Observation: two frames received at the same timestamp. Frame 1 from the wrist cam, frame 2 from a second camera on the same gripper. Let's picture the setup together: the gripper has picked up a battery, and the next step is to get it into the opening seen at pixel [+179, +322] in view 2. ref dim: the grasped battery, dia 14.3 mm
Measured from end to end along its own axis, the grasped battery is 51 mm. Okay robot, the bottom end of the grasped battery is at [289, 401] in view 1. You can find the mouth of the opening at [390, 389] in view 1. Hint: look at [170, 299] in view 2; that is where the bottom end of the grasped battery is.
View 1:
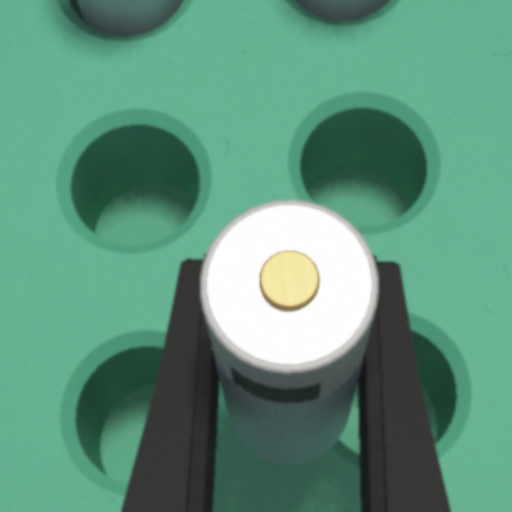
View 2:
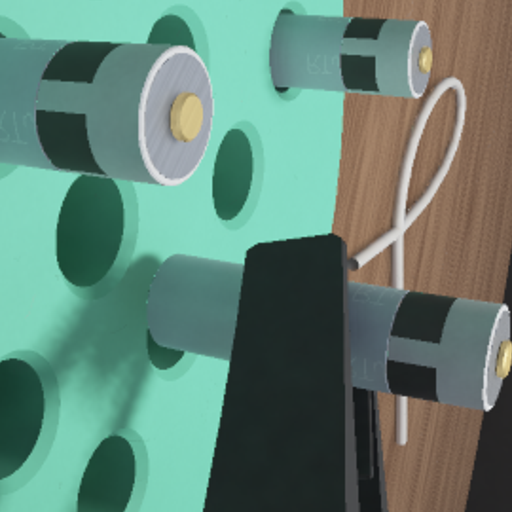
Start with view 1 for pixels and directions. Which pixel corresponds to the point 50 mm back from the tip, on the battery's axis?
[289, 282]

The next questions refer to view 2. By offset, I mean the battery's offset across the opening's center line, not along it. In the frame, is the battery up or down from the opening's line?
It's up from the line in the frame.

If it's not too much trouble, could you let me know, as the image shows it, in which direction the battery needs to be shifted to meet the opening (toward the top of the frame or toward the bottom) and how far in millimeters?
Toward the bottom of the frame, 3 mm

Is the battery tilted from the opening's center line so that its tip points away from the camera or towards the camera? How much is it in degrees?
0°

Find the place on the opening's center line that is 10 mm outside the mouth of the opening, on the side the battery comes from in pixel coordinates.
[233, 334]

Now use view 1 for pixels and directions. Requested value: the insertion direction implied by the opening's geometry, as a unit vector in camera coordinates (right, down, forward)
[-0.03, 0.38, 0.93]

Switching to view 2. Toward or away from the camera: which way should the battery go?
Away from the camera

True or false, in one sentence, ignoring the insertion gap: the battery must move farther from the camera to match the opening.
True, it must move farther from the camera.

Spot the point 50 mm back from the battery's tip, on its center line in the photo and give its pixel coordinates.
[499, 358]

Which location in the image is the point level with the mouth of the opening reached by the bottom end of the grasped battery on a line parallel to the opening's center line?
[146, 294]

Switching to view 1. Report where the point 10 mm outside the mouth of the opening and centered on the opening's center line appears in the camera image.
[396, 372]

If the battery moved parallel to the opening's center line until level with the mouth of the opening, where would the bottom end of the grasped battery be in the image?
[288, 408]
